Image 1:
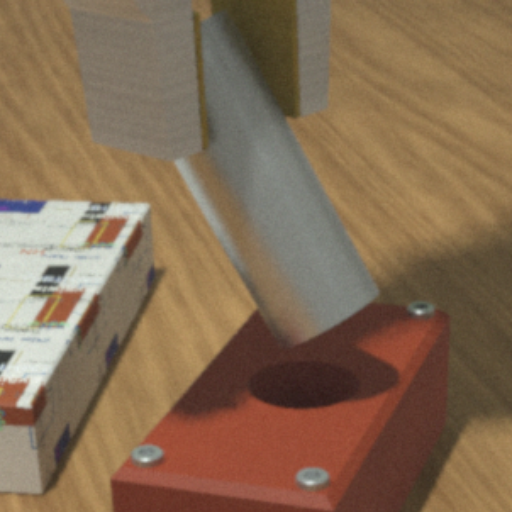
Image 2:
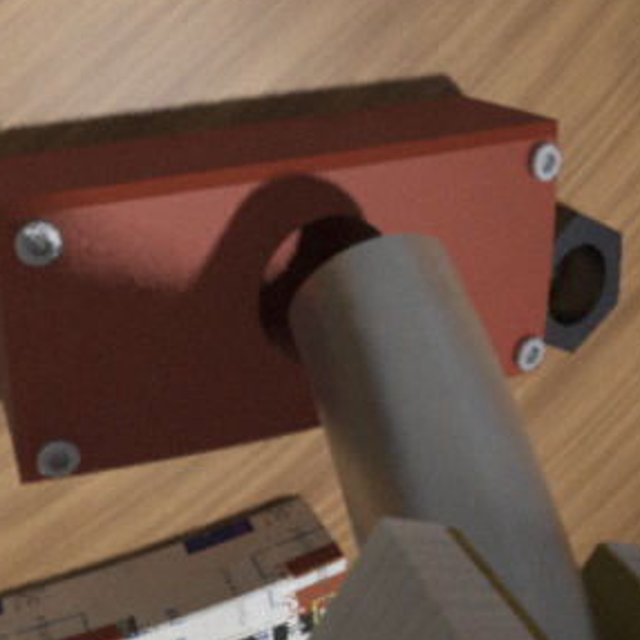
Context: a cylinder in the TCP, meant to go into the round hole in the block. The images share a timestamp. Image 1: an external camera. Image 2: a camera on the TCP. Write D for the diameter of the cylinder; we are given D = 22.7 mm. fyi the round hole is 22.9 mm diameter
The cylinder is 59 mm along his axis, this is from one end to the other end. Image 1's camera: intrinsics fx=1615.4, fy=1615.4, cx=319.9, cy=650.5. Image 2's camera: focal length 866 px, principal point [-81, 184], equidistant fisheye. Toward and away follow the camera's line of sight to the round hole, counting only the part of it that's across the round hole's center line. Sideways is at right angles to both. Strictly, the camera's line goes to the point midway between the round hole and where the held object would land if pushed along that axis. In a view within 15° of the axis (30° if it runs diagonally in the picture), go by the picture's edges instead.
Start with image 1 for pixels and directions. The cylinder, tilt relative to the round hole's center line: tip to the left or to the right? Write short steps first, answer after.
Tip at [329, 319]
30 mm back along its center line: [253, 182]
If it were straight, that would be at [328, 169]
The difference has a component of 75.8 px to the left
At about 5.25 px/mm, that's 75.8 / 5.25 = 14.4 mm
Its rear end leans asin(14.4 / 30) = 29° that way, so its tip points to the right
Answer: Right

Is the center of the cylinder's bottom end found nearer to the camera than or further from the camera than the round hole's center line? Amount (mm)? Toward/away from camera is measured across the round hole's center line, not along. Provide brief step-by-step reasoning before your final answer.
Image 1: tip at [329, 319], round hole at [303, 384]
Image 2: tip at [370, 293], round hole at [329, 292]
Let g be the gap along the axis, d the offset away from image 1's camera, and s the offset to the right in image 1
s ≈ 5.3 mm
In image 1 it looks 12.7 mm out along the axis: 0.91 g + 0.42 d = 12.7
In image 2 it looks -3.2 mm across the axis (down is positive): 0.86 d - 0.51 s = -3.2
Solving: g = 14.2 mm, d = -0.6 mm
Answer: 0.6 mm nearer

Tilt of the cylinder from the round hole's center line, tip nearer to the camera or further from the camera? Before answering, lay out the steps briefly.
If it were straight, the cylinder would be seen about 67° from end-on
It's seen about 82° from end-on
Its rear end leans 82 - 67 = 15° further from the camera, so its tip points nearer to the camera
Answer: Nearer

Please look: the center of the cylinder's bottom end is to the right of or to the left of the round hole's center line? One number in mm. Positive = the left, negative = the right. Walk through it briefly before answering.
Tip at [329, 319], round hole at [303, 384]
Gap along the axis ≈ 14.3 mm
Pushed straight in, it lands at [329, 385]
Its miss has a component of 26.2 px to the right
Scale that way ≈ 4.91 px/mm
Offset = 26.2 / 4.91 = 5.3 mm
Answer: -5.3
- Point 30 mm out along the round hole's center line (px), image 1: [301, 242]
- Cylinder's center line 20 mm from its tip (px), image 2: [423, 429]
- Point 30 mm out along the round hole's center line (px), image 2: [439, 379]
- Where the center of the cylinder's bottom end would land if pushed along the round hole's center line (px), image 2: [323, 259]
